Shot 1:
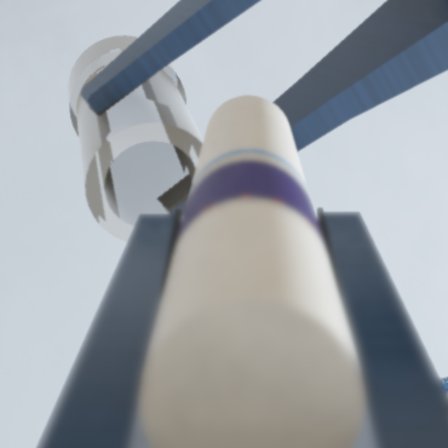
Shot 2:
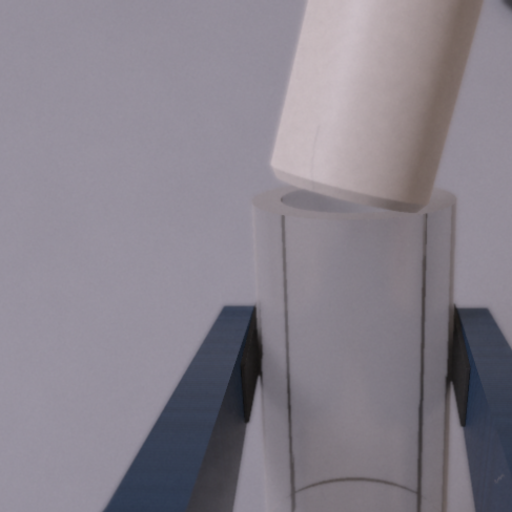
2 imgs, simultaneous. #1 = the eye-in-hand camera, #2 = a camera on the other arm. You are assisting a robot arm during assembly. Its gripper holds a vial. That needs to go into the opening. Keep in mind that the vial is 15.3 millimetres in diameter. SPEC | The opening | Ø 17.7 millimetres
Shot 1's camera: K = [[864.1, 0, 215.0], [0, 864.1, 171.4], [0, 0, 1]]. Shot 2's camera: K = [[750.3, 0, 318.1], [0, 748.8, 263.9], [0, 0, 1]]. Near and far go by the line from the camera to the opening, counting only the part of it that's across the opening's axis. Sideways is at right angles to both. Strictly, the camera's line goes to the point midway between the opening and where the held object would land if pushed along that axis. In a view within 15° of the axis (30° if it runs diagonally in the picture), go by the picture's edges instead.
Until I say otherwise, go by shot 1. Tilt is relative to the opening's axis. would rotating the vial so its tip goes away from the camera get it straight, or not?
no
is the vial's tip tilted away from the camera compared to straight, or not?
yes
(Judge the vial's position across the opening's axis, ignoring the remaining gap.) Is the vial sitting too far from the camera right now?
No
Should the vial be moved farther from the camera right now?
Yes
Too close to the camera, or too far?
Too close.
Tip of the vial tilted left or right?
Right
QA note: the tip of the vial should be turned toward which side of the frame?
Left
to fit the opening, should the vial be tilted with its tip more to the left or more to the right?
left
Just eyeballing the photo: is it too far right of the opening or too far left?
It's too far right.
